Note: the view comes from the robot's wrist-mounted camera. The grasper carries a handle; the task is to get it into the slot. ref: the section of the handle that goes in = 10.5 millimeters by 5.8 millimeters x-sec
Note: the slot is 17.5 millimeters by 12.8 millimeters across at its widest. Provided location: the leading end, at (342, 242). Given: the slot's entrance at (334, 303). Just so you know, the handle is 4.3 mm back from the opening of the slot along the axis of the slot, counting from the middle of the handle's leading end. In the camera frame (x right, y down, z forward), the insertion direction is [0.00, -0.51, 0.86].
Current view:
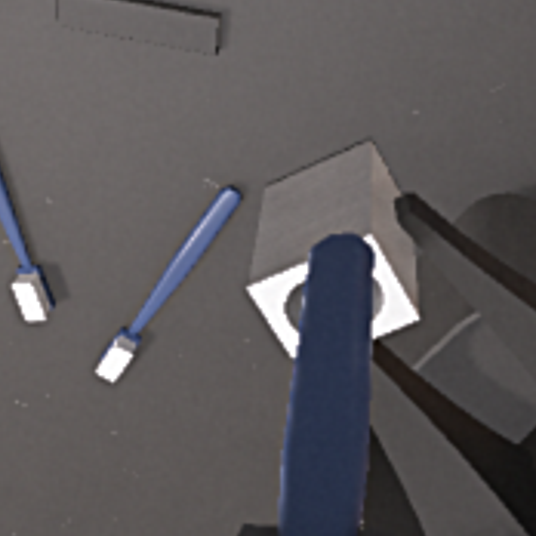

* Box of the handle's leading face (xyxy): [323, 232, 362, 253]
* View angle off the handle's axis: 30°
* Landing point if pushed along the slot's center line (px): (343, 229)
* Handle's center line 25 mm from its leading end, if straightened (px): (339, 333)
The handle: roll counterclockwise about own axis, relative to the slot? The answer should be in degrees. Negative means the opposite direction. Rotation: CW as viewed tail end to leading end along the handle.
-20
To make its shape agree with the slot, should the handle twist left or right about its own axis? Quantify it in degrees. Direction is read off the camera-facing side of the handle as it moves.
20° left
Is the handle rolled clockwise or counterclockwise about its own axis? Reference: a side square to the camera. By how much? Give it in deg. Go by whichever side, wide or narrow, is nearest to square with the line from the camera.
11° counterclockwise
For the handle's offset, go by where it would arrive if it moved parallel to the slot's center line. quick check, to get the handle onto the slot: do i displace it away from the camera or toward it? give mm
away from the camera, 14.4 mm
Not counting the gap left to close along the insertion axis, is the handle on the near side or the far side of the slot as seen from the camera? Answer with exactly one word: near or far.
near
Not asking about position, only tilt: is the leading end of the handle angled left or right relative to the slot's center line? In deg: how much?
1° right
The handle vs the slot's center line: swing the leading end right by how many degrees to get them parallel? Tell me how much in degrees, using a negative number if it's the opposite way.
-1
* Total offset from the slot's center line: 14.4 mm
